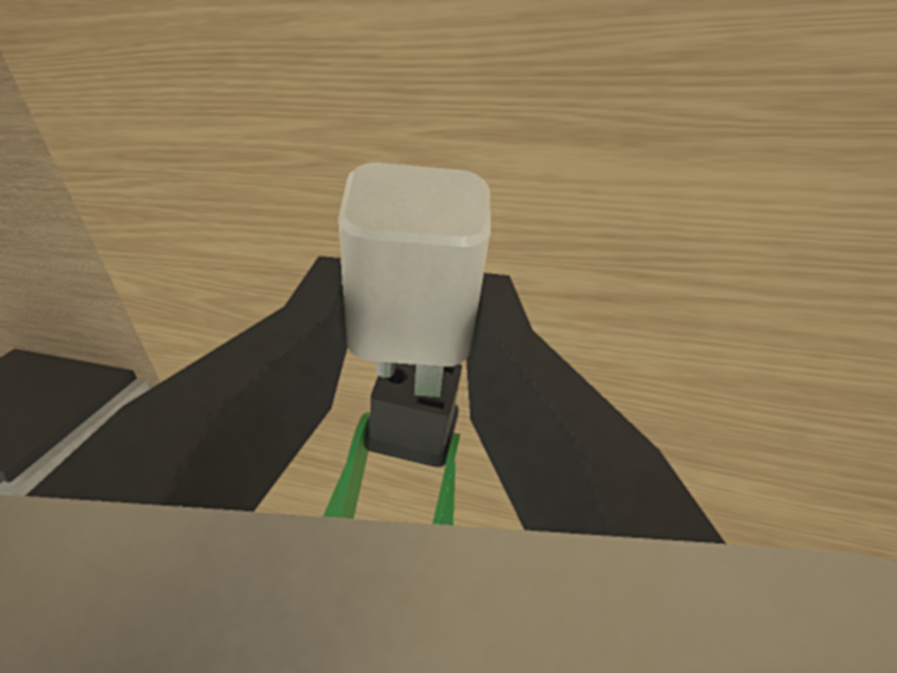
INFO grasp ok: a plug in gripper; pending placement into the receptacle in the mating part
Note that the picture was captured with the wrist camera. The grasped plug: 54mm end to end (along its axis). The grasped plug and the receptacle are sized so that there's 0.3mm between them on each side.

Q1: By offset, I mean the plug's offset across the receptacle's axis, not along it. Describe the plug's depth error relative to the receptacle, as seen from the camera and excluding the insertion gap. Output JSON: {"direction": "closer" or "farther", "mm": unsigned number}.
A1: {"direction": "closer", "mm": 4.7}
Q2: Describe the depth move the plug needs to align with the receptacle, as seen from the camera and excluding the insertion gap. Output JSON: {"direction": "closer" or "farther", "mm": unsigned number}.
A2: {"direction": "farther", "mm": 4.7}
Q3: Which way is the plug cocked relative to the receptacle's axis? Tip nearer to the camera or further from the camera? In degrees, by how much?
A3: Further, 3°
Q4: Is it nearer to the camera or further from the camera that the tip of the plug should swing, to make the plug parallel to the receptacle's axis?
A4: Nearer
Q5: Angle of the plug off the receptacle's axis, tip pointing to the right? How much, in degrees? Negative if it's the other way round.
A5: 2
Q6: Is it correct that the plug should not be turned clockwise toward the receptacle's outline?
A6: No
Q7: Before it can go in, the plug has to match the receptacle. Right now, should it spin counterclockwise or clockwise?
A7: clockwise
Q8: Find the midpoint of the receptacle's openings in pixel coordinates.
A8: [418, 380]
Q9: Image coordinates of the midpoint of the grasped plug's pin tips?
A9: [408, 372]
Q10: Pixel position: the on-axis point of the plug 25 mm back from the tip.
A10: [411, 304]
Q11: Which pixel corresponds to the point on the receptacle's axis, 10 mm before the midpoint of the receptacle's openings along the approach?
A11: [420, 355]
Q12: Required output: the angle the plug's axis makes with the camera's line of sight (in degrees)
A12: 38°
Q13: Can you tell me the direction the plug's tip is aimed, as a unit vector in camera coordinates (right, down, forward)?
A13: [-0.09, 0.65, 0.75]
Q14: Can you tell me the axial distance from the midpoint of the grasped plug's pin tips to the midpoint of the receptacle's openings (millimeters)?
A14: 8.2 mm
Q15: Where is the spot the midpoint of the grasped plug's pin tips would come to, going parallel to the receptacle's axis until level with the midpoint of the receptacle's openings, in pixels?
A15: [406, 392]
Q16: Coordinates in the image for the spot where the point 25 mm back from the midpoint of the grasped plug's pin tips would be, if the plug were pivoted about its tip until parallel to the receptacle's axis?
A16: [415, 300]
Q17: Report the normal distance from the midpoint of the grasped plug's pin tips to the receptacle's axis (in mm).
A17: 5.4 mm
